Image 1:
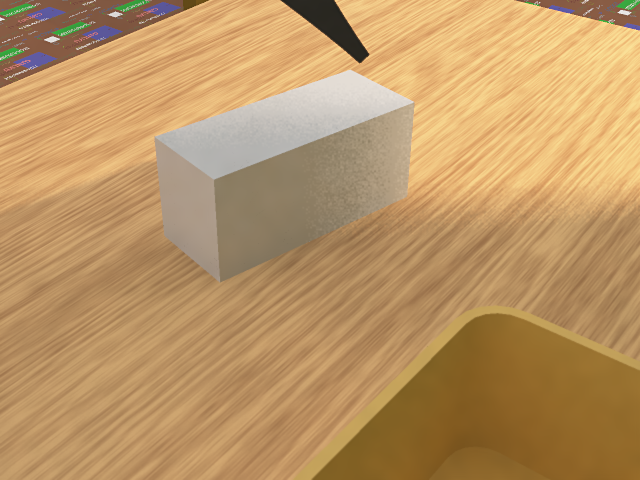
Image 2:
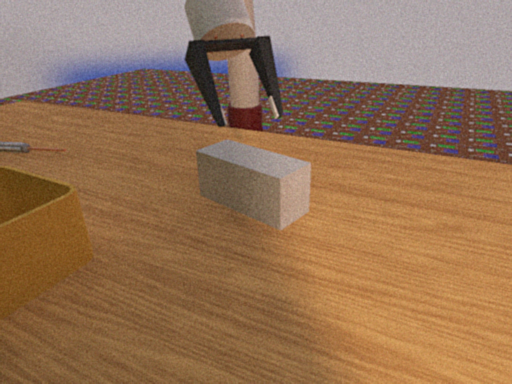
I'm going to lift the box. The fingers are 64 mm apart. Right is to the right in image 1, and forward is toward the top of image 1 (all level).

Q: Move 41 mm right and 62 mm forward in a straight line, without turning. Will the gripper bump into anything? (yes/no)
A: no
